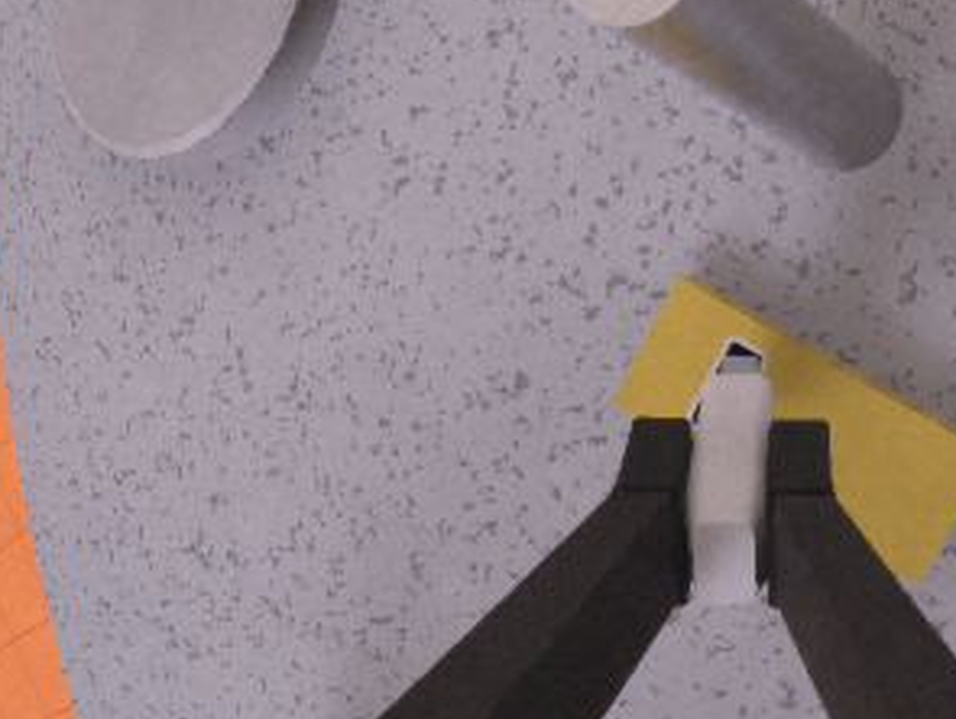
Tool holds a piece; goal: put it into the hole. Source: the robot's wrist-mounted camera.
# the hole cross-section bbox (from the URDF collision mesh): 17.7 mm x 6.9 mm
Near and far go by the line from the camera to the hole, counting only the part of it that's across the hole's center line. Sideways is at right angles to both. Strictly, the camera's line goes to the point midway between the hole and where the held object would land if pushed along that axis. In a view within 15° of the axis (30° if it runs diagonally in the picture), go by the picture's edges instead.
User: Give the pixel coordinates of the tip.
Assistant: x=742, y=398
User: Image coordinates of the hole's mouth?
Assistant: x=726, y=390
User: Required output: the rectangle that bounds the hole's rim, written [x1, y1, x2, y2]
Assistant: [689, 339, 764, 439]
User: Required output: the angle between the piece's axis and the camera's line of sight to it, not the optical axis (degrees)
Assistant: 31
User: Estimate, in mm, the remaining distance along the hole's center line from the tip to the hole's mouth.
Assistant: 9.8 mm
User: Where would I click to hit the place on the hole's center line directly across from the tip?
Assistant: x=710, y=395
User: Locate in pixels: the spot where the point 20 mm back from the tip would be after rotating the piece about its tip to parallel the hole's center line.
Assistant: x=706, y=410
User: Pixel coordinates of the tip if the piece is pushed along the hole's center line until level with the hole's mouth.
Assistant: x=757, y=393
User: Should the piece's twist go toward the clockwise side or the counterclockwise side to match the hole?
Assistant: clockwise
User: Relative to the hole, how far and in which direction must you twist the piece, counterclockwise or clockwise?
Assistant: Twist it 26° clockwise.
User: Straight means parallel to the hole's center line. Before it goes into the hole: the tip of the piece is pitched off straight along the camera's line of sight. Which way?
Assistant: Away from the lens
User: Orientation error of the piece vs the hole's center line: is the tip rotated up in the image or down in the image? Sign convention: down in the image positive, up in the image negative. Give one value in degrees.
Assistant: -27
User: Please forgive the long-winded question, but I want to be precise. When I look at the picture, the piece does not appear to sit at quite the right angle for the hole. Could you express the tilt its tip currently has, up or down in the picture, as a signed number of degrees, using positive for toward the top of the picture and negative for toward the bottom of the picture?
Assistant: +27°
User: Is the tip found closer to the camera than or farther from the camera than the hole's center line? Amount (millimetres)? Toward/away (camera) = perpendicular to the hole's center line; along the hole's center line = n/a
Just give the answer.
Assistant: 5.4 mm closer
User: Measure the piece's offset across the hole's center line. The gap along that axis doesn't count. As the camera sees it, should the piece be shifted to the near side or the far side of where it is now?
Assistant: the far side
